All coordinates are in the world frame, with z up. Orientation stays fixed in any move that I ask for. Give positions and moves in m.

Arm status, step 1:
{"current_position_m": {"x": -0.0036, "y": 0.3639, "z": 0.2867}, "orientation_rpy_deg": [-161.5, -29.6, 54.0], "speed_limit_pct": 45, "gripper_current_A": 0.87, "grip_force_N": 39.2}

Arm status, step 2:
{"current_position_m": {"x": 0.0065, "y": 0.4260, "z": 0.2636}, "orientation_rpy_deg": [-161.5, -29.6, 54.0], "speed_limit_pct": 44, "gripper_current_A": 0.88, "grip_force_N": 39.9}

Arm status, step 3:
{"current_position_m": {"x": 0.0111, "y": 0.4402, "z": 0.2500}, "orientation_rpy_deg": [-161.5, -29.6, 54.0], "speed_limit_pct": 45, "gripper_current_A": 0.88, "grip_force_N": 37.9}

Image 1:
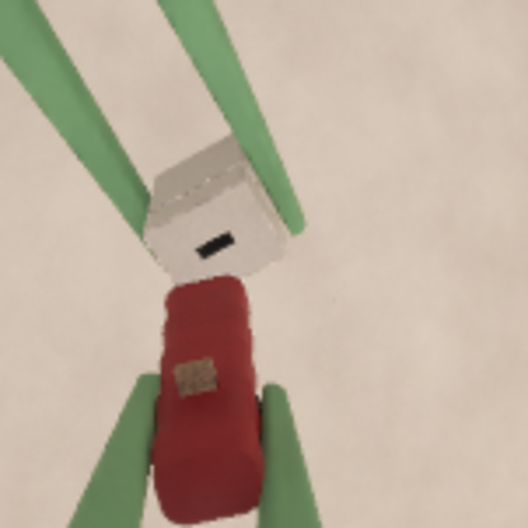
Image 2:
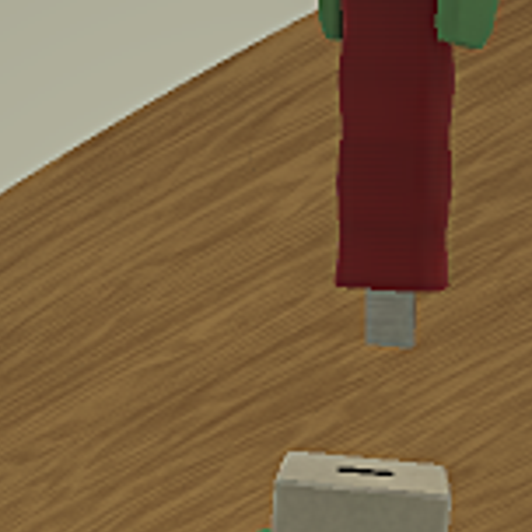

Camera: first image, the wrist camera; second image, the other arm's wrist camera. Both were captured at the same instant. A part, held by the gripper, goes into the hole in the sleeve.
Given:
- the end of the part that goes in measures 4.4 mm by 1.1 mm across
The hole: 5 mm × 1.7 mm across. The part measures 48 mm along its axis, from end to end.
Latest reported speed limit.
45%

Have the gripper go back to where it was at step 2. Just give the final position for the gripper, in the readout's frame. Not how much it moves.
{"x": 0.0065, "y": 0.4260, "z": 0.2636}

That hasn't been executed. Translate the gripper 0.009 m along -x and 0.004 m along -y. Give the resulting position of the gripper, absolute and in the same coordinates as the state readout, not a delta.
{"x": 0.0021, "y": 0.4362, "z": 0.2500}
